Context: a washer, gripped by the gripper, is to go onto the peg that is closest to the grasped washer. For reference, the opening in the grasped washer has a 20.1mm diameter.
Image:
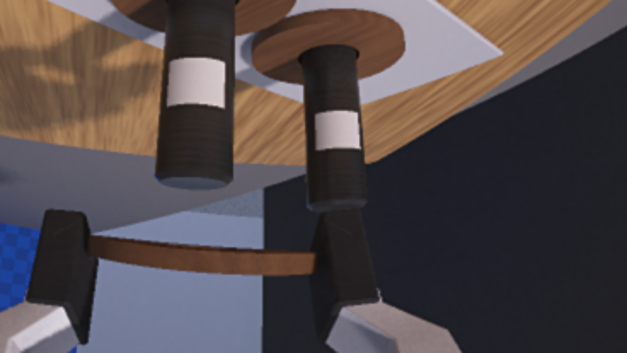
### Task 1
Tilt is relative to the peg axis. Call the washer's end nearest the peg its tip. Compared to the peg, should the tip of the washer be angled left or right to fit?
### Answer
Left.
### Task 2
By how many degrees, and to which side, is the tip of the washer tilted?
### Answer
2° to the right
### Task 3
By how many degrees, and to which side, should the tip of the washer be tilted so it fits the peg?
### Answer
2° to the left
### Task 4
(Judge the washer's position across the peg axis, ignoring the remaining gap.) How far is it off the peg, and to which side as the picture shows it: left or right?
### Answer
2.7 mm to the right
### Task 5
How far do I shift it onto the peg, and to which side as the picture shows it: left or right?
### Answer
2.7 mm to the left
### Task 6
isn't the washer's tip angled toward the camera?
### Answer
yes
